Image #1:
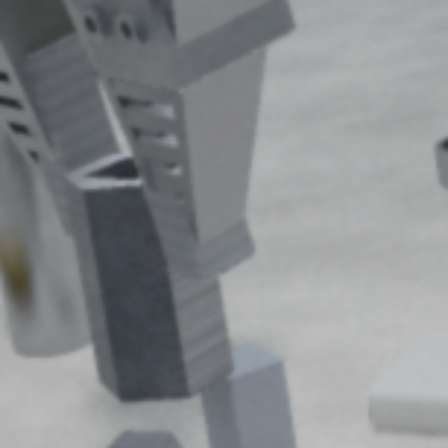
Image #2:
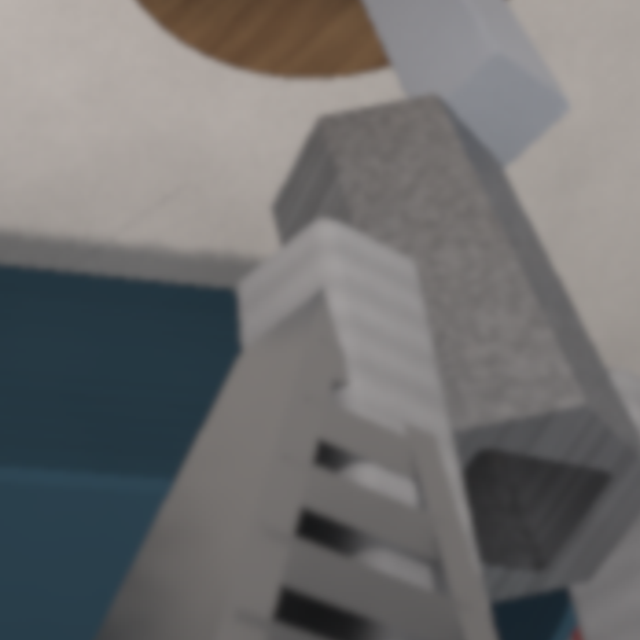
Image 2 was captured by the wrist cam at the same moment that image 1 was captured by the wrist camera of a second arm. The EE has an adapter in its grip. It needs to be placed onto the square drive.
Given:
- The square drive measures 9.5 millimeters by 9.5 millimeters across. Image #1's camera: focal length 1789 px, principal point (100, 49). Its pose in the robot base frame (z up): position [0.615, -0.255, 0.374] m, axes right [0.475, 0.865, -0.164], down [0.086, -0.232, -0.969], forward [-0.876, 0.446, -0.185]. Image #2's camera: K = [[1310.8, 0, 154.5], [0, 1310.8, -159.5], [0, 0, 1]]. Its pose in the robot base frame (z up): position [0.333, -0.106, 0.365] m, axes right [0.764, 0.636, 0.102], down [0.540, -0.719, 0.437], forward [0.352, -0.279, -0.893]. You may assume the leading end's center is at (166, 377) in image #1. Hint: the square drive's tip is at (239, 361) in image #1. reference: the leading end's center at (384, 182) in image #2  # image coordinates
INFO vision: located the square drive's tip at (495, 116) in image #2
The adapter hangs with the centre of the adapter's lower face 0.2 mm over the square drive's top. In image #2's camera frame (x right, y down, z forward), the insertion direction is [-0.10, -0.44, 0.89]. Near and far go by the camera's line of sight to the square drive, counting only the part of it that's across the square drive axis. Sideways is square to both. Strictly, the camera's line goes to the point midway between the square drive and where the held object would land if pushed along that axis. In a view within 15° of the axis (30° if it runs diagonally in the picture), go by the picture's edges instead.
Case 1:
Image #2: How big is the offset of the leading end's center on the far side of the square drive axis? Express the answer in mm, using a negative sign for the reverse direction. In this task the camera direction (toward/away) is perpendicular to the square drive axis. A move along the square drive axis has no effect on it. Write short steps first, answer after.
Image #2: leading end at (384, 182), square drive at (495, 116)
Image #1: leading end at (166, 377), square drive at (239, 361)
Let g be the gap along the axis, d the offset away from image #2's camera, and s the offset to the right in image #2
s ≈ -10.7 mm
In image #2 it looks 0.8 mm out along the axis: 0.68 g + 0.73 d + 0.05 s = 0.8
In image #1 it looks -0.8 mm out along the axis: 0.93 g - 0.36 d + 0.03 s = -0.8
Solving: g = 0.1 mm, d = 1.7 mm
Final answer: 1.7
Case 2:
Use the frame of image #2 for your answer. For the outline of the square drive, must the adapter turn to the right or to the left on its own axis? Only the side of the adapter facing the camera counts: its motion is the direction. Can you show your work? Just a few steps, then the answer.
Across its leading end, its midline runs from (293, 159) to (472, 203)
Matched to the square drive, that would run from (311, 135) to (453, 226)
So it's rolled about 19° to the left
Final answer: right
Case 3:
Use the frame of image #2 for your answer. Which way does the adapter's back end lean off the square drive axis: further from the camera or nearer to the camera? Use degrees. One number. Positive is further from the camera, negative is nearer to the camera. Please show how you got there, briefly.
If it were straight, the adapter would be seen about 43° from end-on
It's seen about 43° from end-on
Its back end leans 43 - 43 = 0°
Final answer: 0
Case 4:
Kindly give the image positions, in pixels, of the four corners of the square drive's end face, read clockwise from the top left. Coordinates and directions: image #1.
(193, 363), (248, 343), (285, 358), (229, 379)
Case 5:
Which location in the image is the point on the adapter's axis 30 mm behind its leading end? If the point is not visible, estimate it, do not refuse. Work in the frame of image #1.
(132, 175)
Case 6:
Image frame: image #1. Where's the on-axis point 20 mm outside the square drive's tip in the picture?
(217, 228)
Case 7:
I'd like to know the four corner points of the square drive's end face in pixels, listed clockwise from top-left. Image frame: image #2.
(416, 127), (497, 50), (574, 105), (493, 179)
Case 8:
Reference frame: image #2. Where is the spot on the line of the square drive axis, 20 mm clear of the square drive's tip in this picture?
(592, 297)
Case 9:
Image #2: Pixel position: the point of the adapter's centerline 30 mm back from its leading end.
(506, 497)
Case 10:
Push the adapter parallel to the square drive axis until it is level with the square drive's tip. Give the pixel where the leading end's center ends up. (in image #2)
(384, 181)
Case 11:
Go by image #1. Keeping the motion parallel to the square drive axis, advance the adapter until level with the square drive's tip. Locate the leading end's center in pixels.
(166, 378)
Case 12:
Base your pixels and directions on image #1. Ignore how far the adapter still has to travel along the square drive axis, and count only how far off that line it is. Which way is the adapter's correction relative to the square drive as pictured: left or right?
Right
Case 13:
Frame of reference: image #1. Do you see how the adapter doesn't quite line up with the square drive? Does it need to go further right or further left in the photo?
It needs to go further right.
